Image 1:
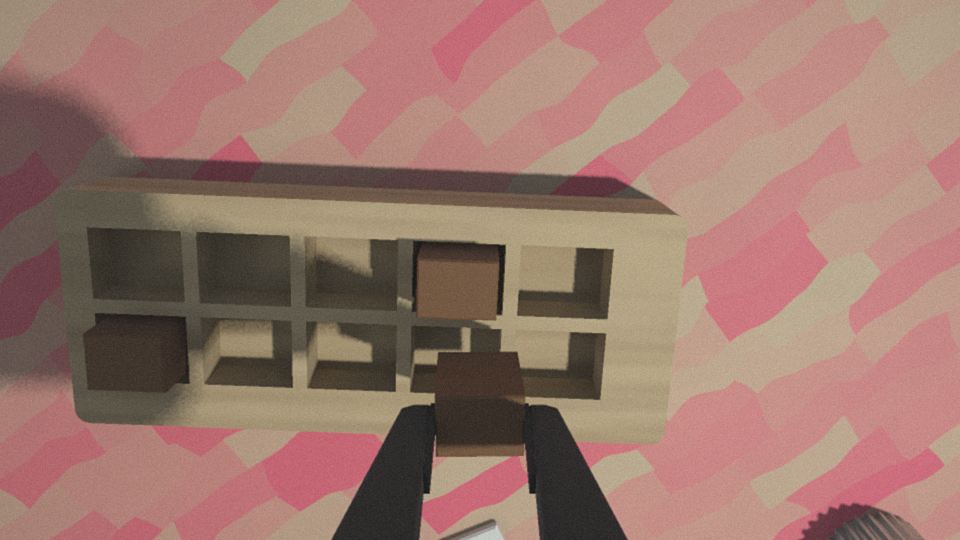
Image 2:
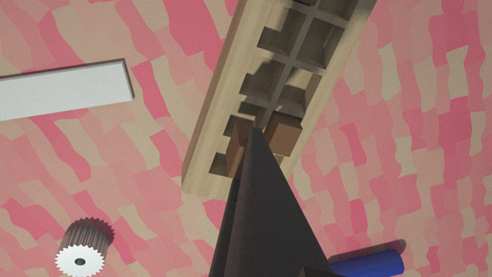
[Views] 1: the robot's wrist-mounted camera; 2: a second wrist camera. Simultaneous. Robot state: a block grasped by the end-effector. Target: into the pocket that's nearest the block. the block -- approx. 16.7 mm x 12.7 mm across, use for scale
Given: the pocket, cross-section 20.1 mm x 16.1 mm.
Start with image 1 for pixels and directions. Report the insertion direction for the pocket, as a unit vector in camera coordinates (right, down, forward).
[0.00, -0.25, 0.97]
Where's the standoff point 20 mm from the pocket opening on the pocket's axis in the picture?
(452, 399)
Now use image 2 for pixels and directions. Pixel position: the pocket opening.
(244, 121)
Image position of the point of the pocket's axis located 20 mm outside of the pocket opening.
(250, 142)
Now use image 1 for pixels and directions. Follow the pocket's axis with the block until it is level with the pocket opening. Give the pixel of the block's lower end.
(477, 362)
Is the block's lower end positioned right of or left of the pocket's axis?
right
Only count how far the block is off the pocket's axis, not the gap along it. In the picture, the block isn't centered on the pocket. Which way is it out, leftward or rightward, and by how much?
Rightward, 5.0 mm
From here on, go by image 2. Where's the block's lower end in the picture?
(243, 139)
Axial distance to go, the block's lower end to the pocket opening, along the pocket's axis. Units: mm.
9.1 mm
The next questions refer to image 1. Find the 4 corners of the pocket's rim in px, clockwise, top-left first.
(411, 325), (501, 329), (498, 396), (409, 392)
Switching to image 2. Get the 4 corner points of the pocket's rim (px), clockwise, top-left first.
(236, 99), (267, 108), (252, 142), (222, 135)
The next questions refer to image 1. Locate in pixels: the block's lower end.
(477, 378)
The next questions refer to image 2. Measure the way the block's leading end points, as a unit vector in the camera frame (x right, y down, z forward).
[-0.09, -0.50, 0.86]
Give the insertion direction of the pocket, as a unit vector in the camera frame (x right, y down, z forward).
[-0.14, -0.49, 0.86]
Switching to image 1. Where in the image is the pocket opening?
(455, 361)
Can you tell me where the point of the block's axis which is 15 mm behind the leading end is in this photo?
(479, 412)
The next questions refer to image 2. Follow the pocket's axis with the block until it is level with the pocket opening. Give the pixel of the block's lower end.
(241, 130)
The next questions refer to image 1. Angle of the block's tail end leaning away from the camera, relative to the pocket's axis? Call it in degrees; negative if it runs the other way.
2
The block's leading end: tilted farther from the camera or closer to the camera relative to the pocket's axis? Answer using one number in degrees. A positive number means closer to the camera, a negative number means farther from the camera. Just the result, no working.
2
